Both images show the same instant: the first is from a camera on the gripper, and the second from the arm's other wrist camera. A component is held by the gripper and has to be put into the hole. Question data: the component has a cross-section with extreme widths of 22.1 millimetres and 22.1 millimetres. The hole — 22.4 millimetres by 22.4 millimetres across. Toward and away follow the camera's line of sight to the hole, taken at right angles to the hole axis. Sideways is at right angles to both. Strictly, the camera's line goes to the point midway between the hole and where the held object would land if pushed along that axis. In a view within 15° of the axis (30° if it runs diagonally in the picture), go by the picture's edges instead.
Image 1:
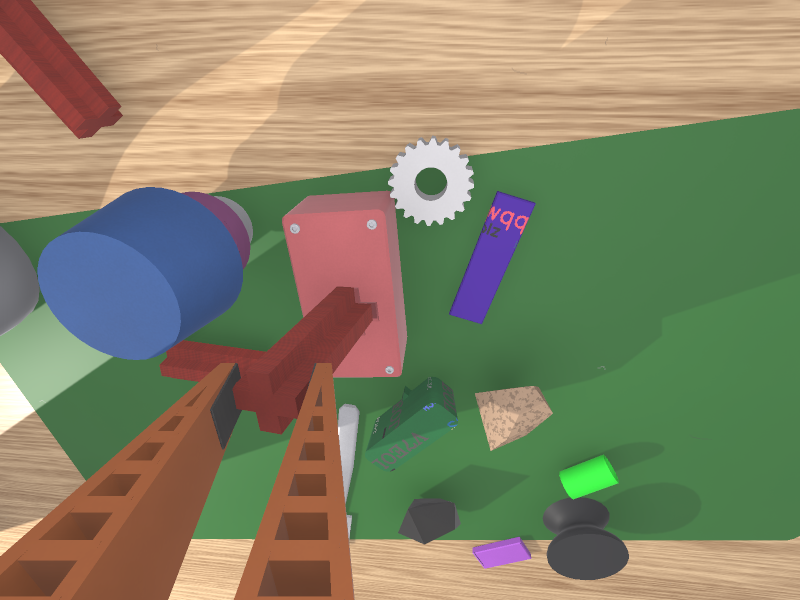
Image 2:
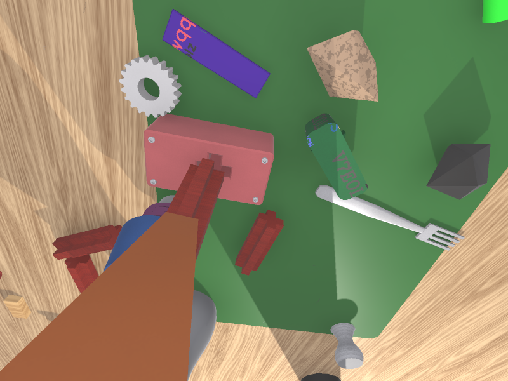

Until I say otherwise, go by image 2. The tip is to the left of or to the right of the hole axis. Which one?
left

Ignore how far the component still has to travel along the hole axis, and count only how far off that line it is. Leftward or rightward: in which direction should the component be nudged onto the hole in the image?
Rightward

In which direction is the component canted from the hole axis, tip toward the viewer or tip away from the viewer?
toward

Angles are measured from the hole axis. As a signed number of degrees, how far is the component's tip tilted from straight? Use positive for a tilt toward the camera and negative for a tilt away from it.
+11°

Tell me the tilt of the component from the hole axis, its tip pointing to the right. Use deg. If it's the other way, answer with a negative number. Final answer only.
1
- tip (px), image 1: (348, 310)
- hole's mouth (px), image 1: (351, 312)
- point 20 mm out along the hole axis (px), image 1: (341, 336)
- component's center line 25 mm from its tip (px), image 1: (322, 338)
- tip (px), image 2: (207, 172)
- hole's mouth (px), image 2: (213, 170)
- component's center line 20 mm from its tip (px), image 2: (198, 194)
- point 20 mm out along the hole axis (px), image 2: (207, 187)
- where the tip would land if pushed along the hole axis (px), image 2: (208, 169)
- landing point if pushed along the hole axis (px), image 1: (349, 306)
